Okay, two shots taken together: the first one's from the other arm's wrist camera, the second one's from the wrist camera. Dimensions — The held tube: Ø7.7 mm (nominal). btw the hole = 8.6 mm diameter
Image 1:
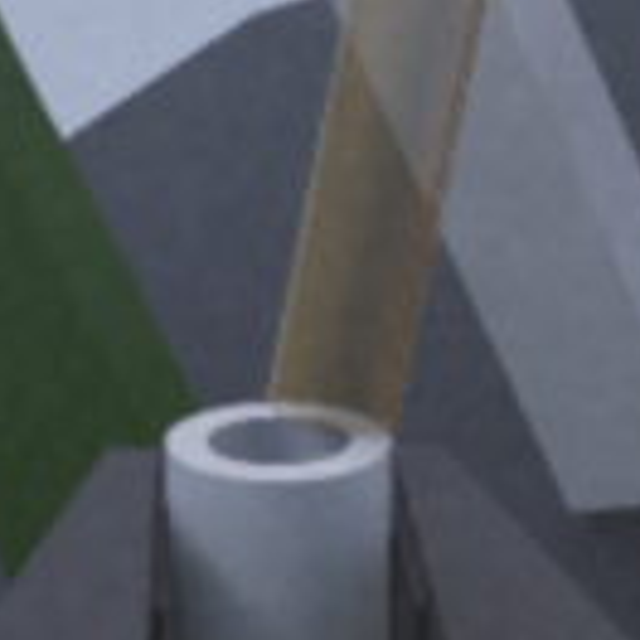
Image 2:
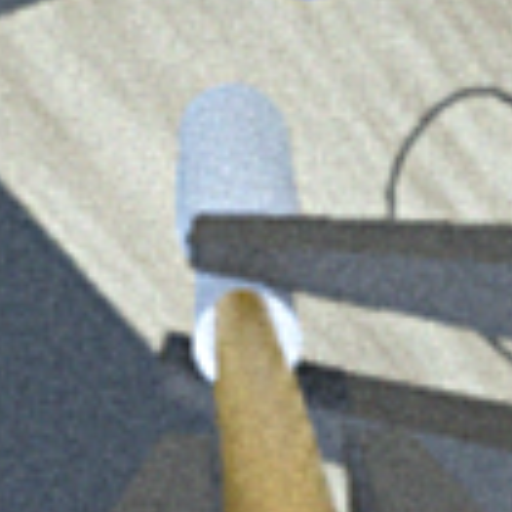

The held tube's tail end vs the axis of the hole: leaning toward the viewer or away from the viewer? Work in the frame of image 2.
Toward
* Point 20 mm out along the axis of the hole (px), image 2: [251, 397]
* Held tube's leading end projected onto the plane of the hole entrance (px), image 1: [330, 430]
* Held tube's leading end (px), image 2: [242, 318]
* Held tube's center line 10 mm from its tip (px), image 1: [364, 252]
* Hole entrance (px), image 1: [278, 440]

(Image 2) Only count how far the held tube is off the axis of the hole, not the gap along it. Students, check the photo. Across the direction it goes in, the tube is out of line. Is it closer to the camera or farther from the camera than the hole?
Closer

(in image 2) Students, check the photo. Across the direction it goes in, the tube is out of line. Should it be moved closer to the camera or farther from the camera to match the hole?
Farther
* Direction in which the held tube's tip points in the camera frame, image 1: [-0.20, 0.95, 0.23]
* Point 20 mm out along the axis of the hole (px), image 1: [277, 101]
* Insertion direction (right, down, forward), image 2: [-0.09, -0.28, 0.95]
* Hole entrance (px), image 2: [247, 342]
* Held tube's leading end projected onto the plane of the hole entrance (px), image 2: [242, 316]
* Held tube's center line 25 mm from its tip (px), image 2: [246, 342]
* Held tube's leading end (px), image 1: [330, 416]
